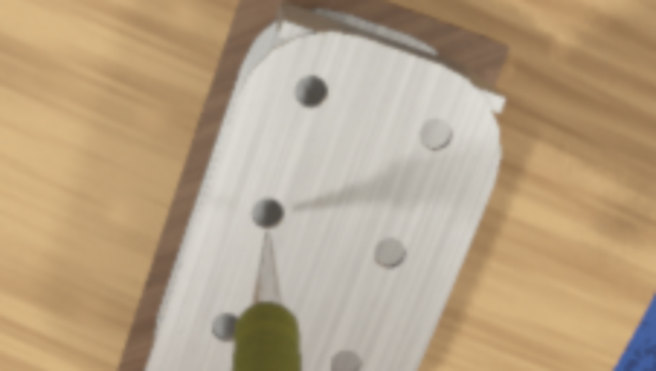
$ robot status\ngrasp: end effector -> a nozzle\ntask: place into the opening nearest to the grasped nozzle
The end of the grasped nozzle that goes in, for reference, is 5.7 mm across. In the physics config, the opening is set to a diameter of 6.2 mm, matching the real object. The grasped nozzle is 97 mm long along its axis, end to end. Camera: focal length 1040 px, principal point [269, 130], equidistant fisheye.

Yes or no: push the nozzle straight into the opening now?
Yes. It's lined up and straight, so guide it straight in.
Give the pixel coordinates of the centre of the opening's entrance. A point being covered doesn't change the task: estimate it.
[267, 213]
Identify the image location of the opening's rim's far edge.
[267, 229]
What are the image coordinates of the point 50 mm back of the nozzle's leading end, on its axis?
[267, 346]
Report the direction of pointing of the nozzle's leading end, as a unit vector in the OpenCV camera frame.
[0.00, -0.21, 0.98]
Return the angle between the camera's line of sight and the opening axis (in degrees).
16.8°
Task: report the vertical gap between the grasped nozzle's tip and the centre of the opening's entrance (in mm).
11.5 mm
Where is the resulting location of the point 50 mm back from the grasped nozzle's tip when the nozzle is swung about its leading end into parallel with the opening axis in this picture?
[267, 346]
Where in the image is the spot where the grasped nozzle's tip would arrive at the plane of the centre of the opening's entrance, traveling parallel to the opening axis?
[267, 213]
